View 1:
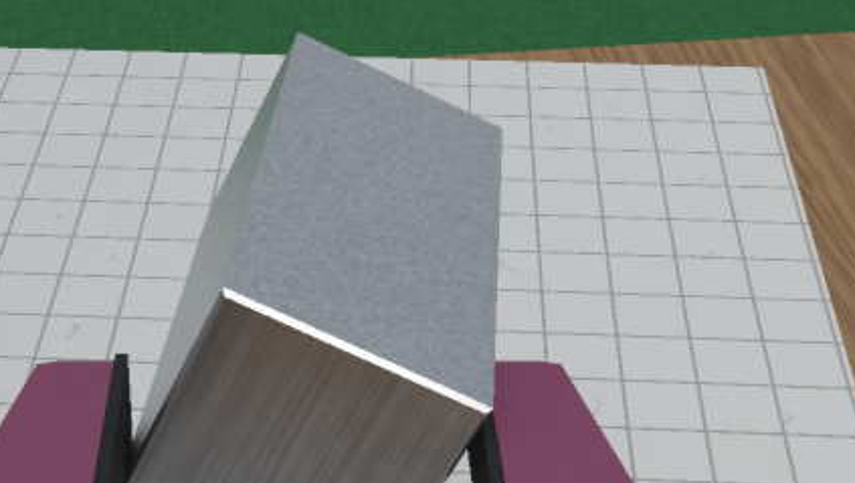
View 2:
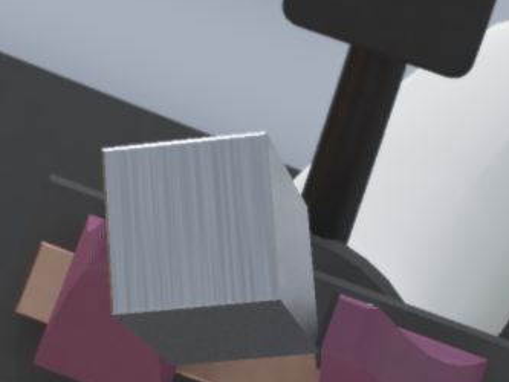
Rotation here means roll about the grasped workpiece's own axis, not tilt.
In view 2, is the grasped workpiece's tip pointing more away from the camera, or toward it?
Toward
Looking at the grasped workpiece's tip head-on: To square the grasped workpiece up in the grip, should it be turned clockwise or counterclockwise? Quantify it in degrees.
Clockwise, 25°
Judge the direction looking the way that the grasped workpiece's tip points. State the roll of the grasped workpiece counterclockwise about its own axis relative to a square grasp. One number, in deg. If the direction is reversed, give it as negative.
-25
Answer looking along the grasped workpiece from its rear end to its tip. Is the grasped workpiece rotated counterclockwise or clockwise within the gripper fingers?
Clockwise
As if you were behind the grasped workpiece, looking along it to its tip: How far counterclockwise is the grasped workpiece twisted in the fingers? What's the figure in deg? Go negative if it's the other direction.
-25
